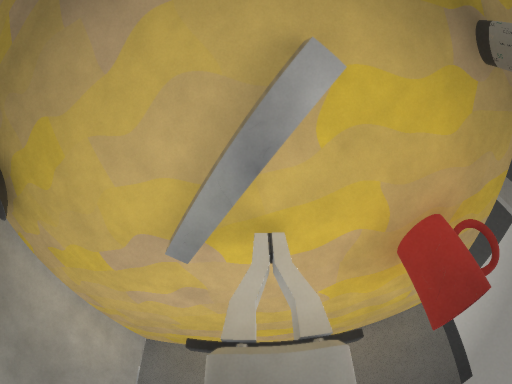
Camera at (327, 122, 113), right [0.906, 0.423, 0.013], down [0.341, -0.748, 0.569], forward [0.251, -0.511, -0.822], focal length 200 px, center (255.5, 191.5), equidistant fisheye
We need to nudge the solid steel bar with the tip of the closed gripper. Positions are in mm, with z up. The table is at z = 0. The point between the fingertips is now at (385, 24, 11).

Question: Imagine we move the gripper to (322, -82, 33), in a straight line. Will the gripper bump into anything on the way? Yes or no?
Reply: No

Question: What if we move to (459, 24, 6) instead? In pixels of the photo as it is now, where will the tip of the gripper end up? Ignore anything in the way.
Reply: (338, 253)

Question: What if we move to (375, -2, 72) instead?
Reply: (242, 325)

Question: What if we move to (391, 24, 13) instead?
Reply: (275, 242)
